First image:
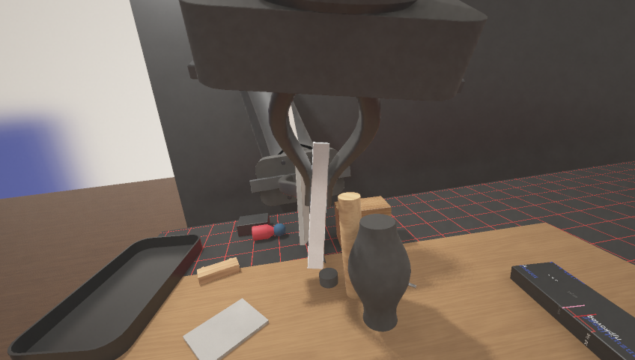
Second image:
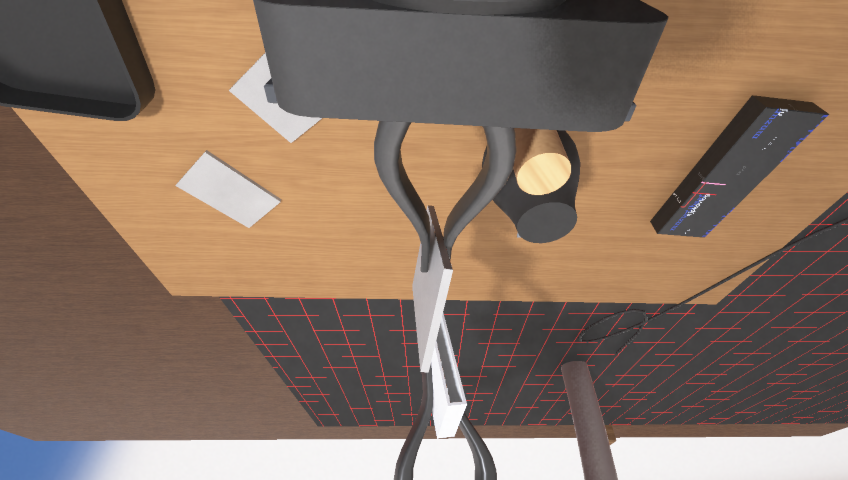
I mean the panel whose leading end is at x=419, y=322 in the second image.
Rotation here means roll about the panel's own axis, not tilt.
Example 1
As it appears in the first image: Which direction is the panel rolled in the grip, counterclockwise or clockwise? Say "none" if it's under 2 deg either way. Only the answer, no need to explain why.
Clockwise

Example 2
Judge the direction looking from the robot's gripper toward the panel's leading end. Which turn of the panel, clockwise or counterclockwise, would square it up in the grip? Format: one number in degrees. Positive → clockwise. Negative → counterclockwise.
6

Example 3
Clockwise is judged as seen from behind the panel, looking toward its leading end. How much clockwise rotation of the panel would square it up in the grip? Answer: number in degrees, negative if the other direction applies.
6
